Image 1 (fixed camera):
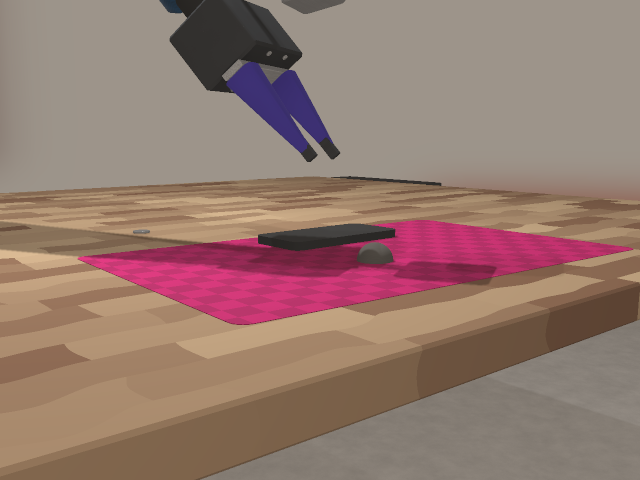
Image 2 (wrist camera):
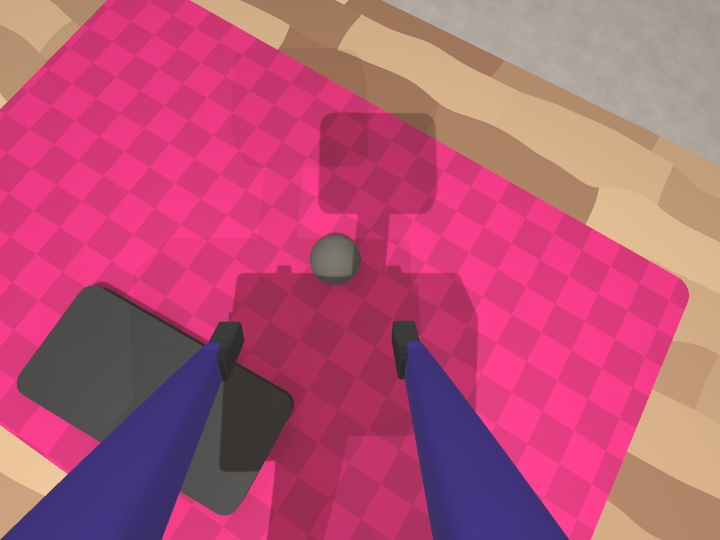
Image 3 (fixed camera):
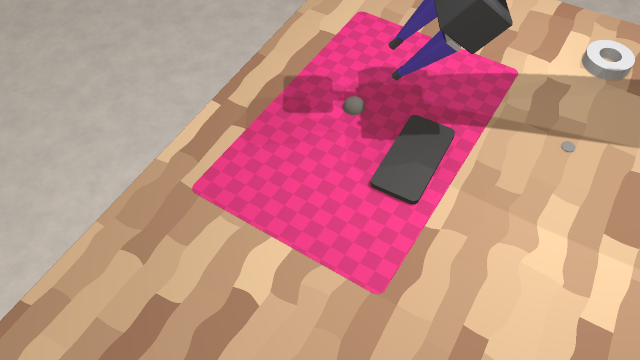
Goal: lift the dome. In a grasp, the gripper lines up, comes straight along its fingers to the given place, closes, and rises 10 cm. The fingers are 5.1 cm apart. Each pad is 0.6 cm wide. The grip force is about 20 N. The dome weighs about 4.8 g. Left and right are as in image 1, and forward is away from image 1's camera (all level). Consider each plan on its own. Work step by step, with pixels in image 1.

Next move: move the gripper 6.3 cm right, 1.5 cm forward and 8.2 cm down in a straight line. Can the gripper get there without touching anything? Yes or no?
Path of the gripper's tip: [324, 157] to [394, 247]
Height above the table: 8.7 cm to 0.5 cm
After 8.9 cm, a finger hits the dome at [371, 243].
Answer: No

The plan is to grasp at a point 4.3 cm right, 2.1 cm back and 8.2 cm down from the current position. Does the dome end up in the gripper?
Open fingertips: [366, 260] and [383, 250]
Their height above the table: 0.5 cm
Way in: clear.
The fingers overlap it by 1.3 cm from their tips.
Width at the pads: 2.9 cm
Once gripped, the pads press on it about 15° from head-on.
Weight: about 4.8 g
Center of mass: [375, 253]
The pads can hold that.
Answer: Yes.
